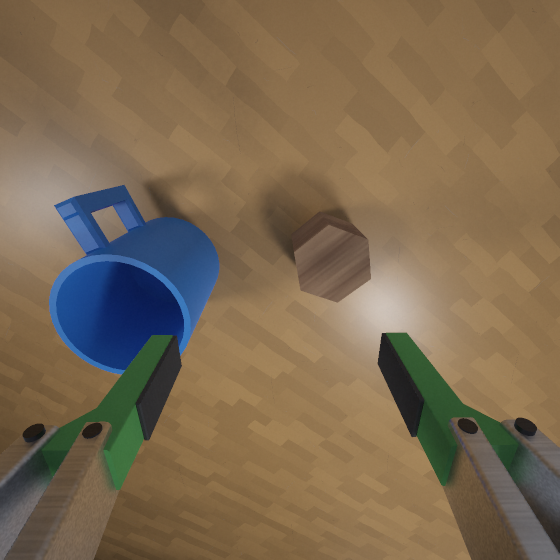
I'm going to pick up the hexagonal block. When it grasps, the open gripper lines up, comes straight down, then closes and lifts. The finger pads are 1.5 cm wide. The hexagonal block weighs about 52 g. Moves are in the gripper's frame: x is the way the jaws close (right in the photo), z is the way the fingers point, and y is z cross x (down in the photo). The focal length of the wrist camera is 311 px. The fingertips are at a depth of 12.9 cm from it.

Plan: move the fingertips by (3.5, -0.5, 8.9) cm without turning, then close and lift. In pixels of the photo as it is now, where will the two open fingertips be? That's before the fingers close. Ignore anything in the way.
(269, 265) and (392, 263)

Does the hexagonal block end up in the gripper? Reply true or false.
true

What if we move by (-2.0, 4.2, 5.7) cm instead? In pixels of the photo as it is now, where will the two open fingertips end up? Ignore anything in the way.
(182, 352) and (313, 350)

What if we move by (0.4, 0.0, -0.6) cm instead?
(185, 359) and (393, 356)

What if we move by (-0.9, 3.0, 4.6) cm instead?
(193, 346) and (334, 344)

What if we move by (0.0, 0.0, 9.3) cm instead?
(218, 270) and (338, 269)

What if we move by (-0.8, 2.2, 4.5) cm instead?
(193, 335) and (337, 334)

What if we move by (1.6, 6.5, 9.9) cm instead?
(247, 343) and (352, 342)

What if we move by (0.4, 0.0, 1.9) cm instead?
(200, 326) and (375, 324)

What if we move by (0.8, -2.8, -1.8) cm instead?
(177, 312) and (431, 309)
